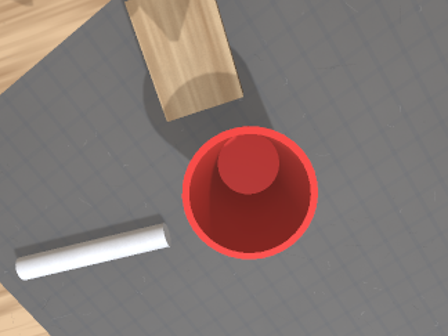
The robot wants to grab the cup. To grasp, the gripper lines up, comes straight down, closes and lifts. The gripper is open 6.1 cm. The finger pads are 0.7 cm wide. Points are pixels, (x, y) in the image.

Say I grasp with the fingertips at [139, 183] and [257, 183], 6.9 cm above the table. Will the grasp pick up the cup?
Yes
